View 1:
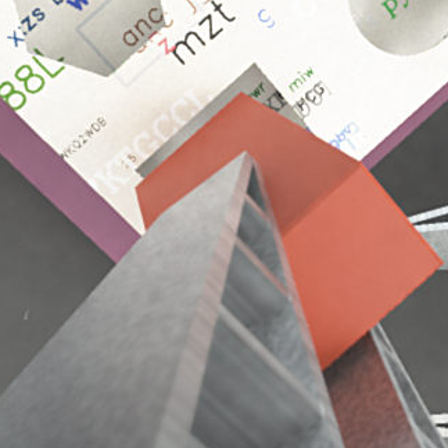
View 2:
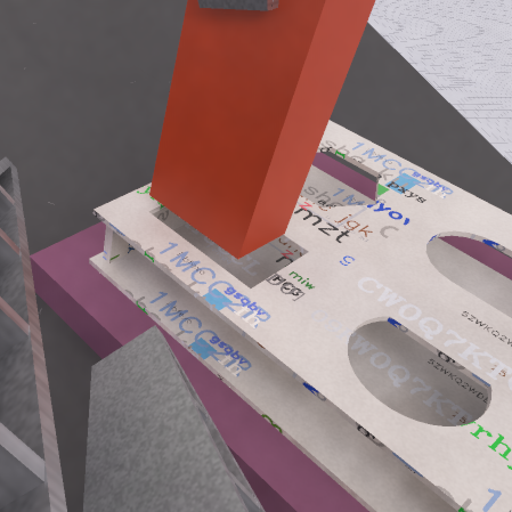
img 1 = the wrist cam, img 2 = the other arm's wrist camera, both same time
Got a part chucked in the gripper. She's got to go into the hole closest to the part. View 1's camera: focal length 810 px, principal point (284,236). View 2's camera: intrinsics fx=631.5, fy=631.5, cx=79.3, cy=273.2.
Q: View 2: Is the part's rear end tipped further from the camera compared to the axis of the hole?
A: Yes

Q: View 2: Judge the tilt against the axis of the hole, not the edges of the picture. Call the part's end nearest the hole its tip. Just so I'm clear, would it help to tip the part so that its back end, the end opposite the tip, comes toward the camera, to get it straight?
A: Yes

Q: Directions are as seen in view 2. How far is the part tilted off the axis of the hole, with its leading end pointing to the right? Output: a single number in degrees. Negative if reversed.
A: -1

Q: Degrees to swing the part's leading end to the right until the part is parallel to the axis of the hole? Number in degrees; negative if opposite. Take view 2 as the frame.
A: +1

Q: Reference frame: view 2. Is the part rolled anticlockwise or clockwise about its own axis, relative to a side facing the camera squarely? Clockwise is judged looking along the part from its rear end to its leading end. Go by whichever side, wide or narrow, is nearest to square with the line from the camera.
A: Clockwise

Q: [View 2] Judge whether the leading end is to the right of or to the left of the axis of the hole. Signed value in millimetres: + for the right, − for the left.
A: -4

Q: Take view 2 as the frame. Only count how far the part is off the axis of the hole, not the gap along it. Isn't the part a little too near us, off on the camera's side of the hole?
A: No

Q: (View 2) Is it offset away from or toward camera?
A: Away
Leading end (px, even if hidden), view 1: (215,169)
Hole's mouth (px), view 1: (228,152)
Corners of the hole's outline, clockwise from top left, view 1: (134,170), (254,61), (317,136), (202,239)
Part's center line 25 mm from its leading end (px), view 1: (233,193)
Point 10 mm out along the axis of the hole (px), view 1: (237,162)
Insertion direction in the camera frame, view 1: [-0.26, -0.30, 0.92]
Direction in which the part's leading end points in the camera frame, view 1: [-0.23, -0.27, 0.94]
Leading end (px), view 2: (214,215)
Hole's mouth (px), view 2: (226,231)
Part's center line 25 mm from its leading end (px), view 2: (238,132)
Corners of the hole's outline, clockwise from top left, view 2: (148,211), (206,183), (309,251), (250,288)
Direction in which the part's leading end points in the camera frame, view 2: [-0.09, 0.74, 0.67]
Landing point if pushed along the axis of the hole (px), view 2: (213,222)
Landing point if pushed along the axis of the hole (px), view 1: (213,167)
